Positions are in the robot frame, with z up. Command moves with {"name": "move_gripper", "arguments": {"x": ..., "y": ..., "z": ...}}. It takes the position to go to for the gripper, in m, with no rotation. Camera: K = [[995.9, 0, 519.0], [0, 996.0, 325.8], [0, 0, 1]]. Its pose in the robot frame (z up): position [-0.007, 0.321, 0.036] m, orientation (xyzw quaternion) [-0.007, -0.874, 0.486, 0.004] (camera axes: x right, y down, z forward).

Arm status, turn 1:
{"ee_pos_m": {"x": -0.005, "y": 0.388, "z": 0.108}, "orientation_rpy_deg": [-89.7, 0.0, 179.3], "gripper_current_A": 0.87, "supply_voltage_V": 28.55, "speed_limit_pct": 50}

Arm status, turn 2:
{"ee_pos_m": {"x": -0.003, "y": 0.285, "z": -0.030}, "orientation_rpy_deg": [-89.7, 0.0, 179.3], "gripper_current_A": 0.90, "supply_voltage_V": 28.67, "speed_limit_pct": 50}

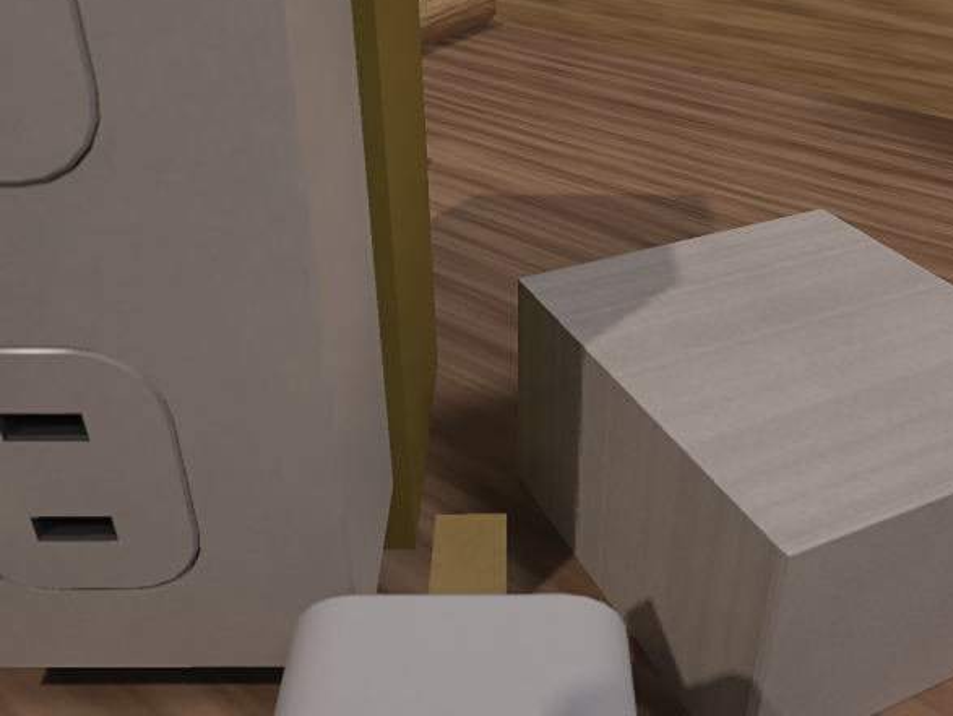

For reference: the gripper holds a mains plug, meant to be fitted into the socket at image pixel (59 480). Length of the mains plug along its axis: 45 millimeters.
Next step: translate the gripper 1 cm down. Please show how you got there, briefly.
Now at {"x": -0.003, "y": 0.285, "z": -0.030}
Move by {"x": 0.000, "y": 0.000, "z": -0.010}
x: -0.003 + 0.000 = -0.003
y: 0.285 + 0.000 = 0.285
z: -0.030 - 0.010 = -0.040
=> {"name": "move_gripper", "arguments": {"x": -0.003, "y": 0.285, "z": -0.040}}

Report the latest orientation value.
[-89.7, 0.0, 179.3]

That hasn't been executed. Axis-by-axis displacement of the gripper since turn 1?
{"x": 0.002, "y": -0.103, "z": -0.138}
